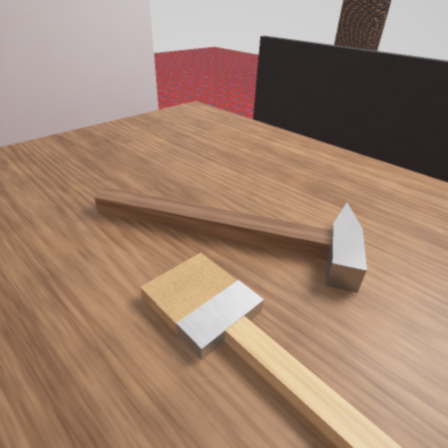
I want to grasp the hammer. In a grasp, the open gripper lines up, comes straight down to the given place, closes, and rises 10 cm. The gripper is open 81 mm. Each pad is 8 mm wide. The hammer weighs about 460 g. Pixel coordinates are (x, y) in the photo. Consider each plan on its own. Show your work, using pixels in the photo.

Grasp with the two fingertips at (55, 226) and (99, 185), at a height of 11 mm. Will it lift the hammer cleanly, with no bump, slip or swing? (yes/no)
Way in: clear.
Between the pads: nothing. They close 9 mm to the side of it.
Answer: no

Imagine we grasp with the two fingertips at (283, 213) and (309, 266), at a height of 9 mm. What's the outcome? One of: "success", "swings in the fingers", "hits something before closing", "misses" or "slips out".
Way in: clear.
The fingers overlap it by 10 mm from their tips.
Width at the pads: 29 mm
Once gripped, the pads press on it about 25° from head-on.
Weight: about 460 g
Center of mass: (323, 243), 25 mm horizontally from the middle of where it's gripped
That's more twist than the pads can resist.
Answer: swings in the fingers

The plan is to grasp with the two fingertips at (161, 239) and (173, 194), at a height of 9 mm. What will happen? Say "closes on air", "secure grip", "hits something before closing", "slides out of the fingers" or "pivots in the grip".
Way in: clear.
The fingers overlap it by 10 mm from their tips.
Width at the pads: 26 mm
Once gripped, the pads press on it about 15° from head-on.
Weight: about 460 g
Center of mass: (323, 243), 154 mm horizontally from the middle of where it's gripped
That's more twist than the pads can resist.
Answer: pivots in the grip

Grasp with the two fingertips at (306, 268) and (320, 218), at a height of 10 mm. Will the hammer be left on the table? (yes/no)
Way in: clear.
The fingers overlap it by 10 mm from their tips.
Width at the pads: 23 mm
Once gripped, the pads press on it about 5° from head-on.
Weight: about 460 g
Center of mass: (323, 243), 10 mm horizontally from the middle of where it's gripped
The pads can hold that.
Answer: no
